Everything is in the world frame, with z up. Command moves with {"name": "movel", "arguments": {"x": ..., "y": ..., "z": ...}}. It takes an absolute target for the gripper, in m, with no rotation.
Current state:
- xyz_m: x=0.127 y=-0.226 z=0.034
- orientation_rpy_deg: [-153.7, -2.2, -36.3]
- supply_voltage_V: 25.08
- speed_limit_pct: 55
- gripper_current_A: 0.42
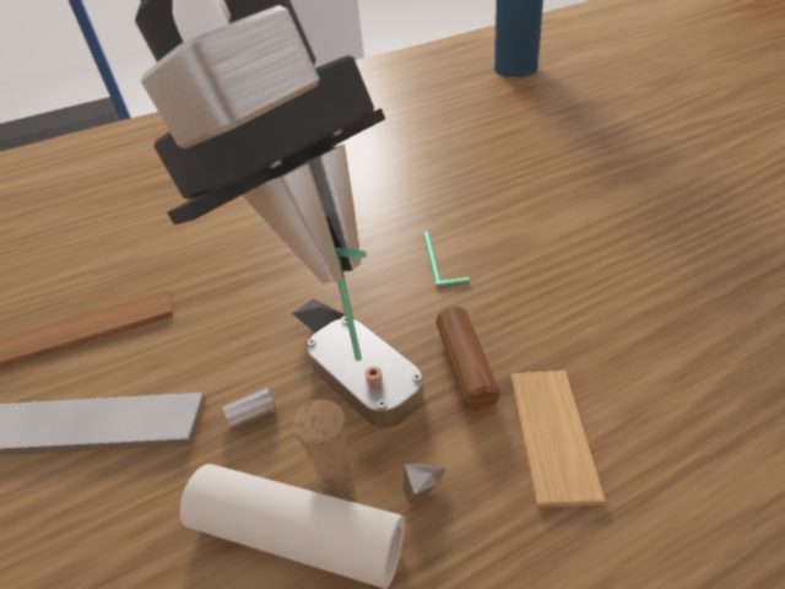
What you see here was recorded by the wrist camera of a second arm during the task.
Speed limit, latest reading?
55%
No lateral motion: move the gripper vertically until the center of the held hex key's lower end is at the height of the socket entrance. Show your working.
Now at x=0.127 y=-0.226 z=0.034
Move by x=0.000 y=0.000 z=-0.008
x: 0.127 + 0.000 = 0.127
y: -0.226 + 0.000 = -0.226
z: 0.034 - 0.008 = 0.026
=> {"name": "movel", "arguments": {"x": 0.127, "y": -0.226, "z": 0.026}}
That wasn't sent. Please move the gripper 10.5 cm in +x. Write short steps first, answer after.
Now at x=0.127 y=-0.226 z=0.034
Move by x=0.105 y=0.000 z=0.000
x: 0.127 + 0.105 = 0.232
y: -0.226 + 0.000 = -0.226
z: 0.034 + 0.000 = 0.034
=> {"name": "movel", "arguments": {"x": 0.232, "y": -0.226, "z": 0.034}}
